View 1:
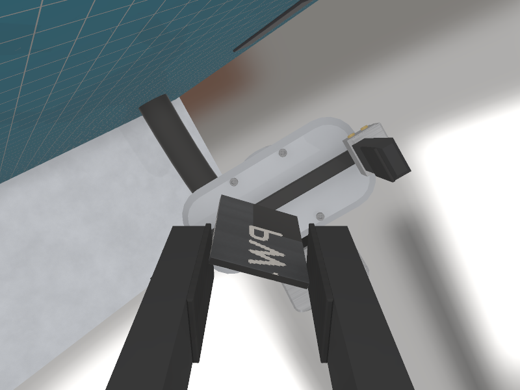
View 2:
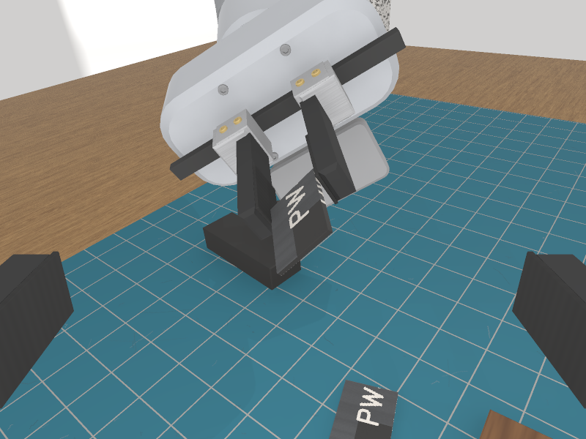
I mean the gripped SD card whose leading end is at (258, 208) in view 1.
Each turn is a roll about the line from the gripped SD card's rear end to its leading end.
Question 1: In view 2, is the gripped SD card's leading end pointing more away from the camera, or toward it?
toward

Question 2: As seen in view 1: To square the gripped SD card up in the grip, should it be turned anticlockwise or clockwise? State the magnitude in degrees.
18 degrees anticlockwise

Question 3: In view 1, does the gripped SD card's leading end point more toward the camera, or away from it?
away

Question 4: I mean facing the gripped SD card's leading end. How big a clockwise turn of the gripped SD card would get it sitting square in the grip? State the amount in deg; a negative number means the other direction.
18

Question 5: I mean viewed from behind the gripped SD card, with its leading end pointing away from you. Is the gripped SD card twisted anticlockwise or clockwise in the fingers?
clockwise

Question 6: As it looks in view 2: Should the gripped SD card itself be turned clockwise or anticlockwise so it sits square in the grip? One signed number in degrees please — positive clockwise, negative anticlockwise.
18
